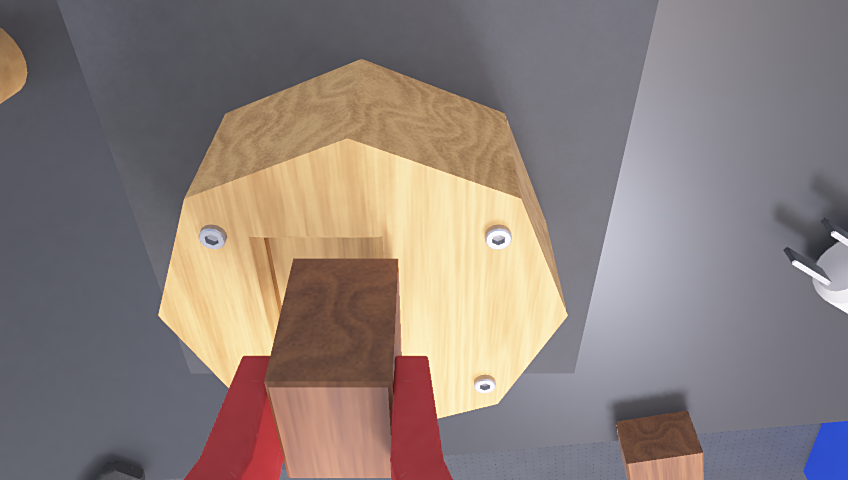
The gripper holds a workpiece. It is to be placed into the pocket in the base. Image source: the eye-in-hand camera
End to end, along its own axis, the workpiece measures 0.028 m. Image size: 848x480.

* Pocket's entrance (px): (324, 298)
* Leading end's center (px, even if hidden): (351, 307)
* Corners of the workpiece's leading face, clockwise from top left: (297, 259), (395, 259), (398, 349), (312, 349)
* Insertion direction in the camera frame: [0.00, -0.63, 0.77]
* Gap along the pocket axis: 2.2 mm
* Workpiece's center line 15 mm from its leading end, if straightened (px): (343, 370)
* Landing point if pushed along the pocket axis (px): (352, 298)
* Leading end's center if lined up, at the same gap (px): (322, 306)
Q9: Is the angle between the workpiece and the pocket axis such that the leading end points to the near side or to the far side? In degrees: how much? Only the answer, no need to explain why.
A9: 0°
